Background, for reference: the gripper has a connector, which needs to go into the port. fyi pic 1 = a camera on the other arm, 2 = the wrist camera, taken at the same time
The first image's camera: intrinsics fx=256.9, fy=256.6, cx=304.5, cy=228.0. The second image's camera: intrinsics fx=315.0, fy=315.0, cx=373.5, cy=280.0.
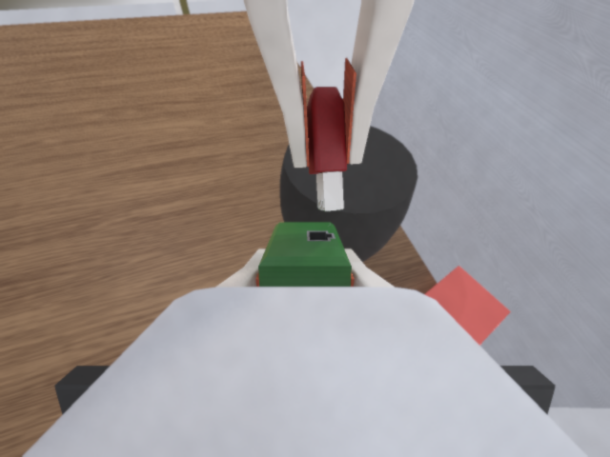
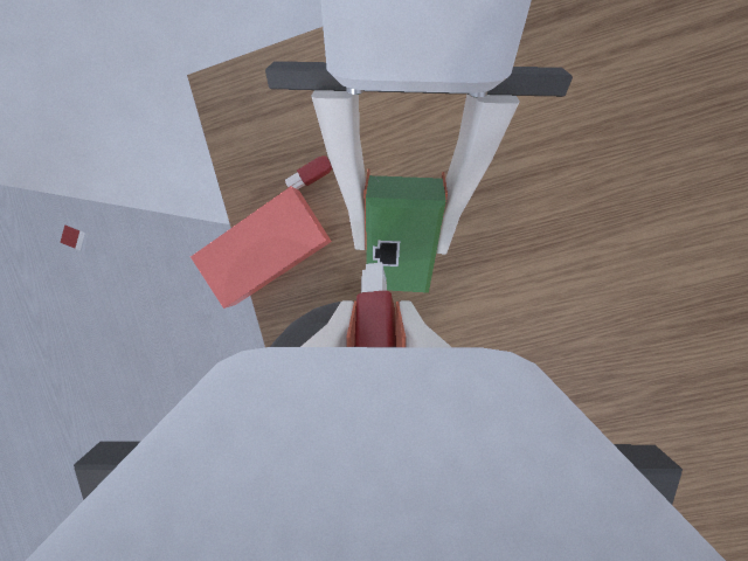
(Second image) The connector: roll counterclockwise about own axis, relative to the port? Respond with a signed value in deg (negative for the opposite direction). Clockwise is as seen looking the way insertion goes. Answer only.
+10.5

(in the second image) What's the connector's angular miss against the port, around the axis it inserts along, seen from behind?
10.5 degrees counterclockwise

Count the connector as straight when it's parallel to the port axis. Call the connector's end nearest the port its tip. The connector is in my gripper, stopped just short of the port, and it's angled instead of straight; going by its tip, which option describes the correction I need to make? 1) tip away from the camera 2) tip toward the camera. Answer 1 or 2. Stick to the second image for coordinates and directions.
1

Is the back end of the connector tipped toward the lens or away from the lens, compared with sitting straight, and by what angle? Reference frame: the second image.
Away from the lens, 6.5°

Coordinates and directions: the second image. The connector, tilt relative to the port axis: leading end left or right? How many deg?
4.0° left

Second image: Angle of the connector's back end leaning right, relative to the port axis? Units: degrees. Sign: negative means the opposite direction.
+4.0

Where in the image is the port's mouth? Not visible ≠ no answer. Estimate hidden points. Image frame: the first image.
(318, 235)

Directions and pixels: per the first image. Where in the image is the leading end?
(329, 209)

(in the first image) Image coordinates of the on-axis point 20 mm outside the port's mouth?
(318, 188)

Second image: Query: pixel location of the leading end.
(376, 271)

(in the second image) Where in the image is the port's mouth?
(388, 253)

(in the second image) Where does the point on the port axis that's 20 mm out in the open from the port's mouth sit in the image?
(386, 286)

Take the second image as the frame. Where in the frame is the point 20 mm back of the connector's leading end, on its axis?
(376, 312)

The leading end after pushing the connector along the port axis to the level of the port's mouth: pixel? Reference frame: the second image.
(378, 254)

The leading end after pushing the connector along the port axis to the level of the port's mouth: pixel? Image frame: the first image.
(328, 235)

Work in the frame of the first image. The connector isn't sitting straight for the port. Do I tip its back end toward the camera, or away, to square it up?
Toward

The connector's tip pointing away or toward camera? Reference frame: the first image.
toward

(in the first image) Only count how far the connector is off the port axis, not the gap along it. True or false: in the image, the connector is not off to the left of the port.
True

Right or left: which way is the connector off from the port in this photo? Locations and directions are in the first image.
It's off to the right.
